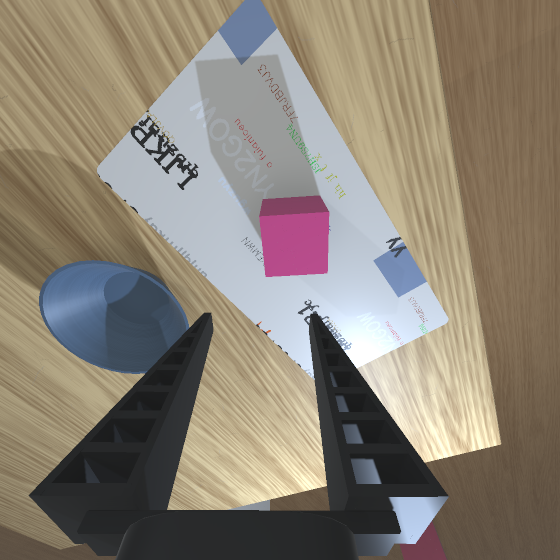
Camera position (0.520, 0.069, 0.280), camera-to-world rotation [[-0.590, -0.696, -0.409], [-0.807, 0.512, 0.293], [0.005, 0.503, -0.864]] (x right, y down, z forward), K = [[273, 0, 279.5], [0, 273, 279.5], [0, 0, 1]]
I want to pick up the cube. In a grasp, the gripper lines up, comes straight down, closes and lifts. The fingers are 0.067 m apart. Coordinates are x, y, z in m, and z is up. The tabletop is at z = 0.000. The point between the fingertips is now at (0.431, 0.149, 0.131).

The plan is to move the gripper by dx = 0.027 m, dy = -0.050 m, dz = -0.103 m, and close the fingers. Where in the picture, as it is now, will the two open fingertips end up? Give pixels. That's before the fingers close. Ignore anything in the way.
(255, 206) and (328, 207)

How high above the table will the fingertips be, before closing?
0.028 m

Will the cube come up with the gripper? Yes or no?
Yes
